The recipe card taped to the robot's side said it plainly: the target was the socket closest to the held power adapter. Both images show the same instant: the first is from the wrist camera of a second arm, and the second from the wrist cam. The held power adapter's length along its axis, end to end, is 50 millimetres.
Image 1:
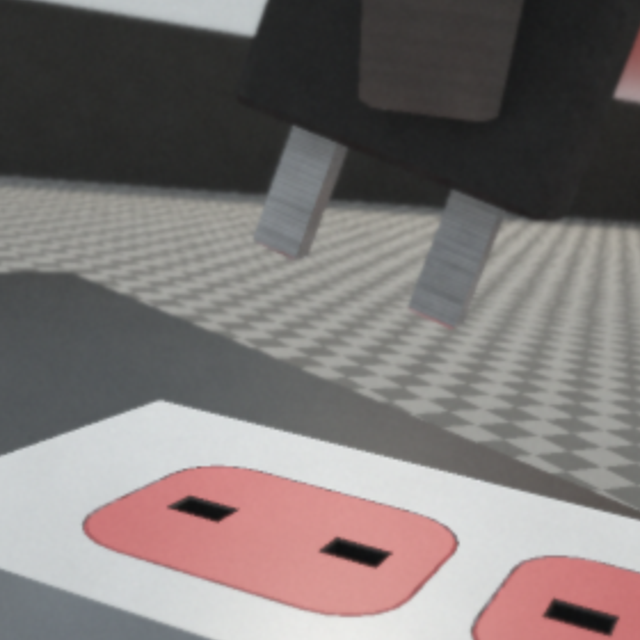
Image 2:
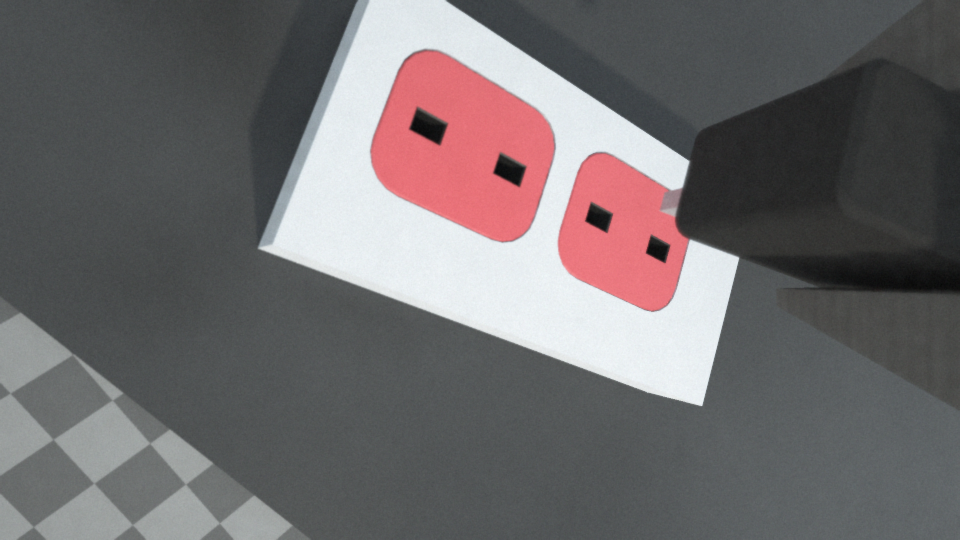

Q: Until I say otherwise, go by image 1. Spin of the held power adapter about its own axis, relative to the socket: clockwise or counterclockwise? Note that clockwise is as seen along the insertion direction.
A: counterclockwise

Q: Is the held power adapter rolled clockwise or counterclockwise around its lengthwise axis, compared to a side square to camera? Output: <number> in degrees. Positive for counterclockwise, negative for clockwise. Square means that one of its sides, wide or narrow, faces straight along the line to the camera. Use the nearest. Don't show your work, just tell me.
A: -18

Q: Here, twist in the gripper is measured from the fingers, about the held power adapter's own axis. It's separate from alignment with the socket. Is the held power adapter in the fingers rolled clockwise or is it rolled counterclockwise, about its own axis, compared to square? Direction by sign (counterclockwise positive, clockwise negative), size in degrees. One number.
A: -17

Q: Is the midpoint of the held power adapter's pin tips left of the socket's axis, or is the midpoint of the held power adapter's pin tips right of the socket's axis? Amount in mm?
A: right, 5.9 mm

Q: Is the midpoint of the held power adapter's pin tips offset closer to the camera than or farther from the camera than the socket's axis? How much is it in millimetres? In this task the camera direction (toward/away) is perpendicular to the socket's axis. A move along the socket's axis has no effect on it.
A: closer, 0.5 mm

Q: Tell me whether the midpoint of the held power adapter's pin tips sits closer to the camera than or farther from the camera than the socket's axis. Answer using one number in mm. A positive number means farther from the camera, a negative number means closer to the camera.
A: -0.5

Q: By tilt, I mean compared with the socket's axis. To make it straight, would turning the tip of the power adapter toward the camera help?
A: Yes

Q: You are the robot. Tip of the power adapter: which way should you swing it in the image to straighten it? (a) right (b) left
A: a

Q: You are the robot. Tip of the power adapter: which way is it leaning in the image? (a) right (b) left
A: b
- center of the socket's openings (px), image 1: [277, 529]
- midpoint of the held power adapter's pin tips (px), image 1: [354, 284]
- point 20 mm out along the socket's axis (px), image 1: [295, 376]
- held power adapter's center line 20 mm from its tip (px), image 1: [411, 133]
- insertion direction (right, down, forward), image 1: [-0.13, 0.99, 0.09]
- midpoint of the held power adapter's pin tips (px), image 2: [717, 223]
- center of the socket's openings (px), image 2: [629, 233]
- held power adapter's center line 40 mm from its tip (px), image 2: [903, 196]
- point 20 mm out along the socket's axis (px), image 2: [689, 228]
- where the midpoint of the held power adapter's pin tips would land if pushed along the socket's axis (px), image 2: [612, 232]
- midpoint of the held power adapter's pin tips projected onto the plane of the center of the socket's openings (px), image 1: [323, 535]

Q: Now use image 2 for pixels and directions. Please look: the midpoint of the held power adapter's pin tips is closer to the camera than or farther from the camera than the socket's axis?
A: closer
